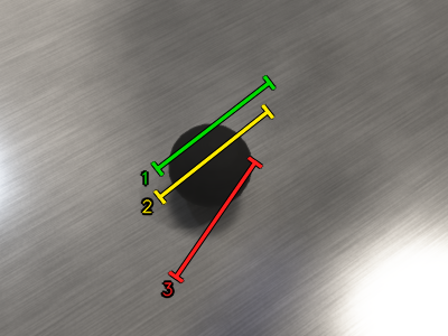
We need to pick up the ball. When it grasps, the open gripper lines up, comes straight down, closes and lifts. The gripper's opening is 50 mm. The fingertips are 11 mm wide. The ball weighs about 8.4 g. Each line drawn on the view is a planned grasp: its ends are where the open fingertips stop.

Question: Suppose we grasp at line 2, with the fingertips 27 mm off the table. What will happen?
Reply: It slips out of the fingers as they lift.
